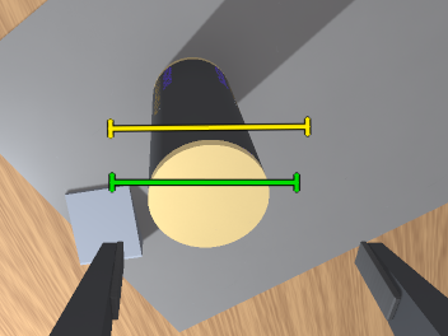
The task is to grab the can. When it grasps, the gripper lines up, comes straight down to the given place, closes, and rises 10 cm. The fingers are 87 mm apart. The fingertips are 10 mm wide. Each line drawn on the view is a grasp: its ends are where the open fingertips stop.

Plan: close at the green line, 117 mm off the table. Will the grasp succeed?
Yes
